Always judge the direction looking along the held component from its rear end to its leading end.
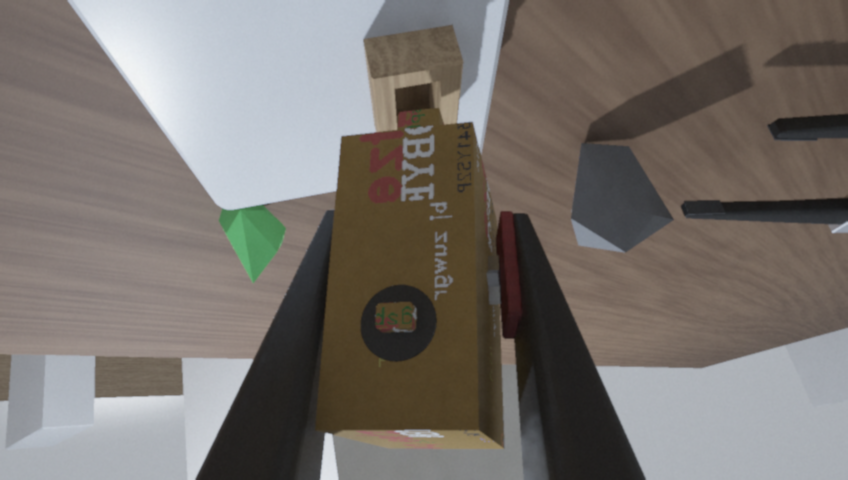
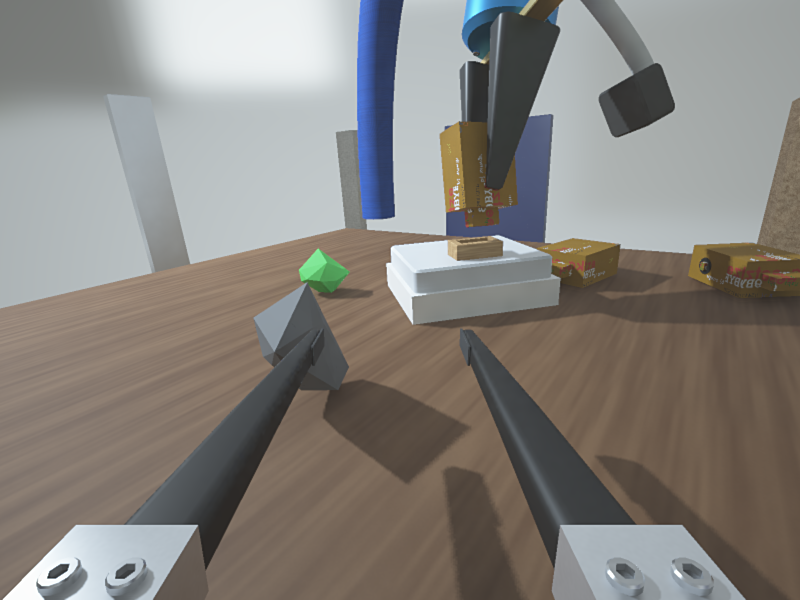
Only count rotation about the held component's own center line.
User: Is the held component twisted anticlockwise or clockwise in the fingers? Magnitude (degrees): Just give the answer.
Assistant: anticlockwise, 13°
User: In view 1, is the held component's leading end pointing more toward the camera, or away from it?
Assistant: away
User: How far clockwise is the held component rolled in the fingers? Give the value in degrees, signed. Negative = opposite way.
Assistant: -13
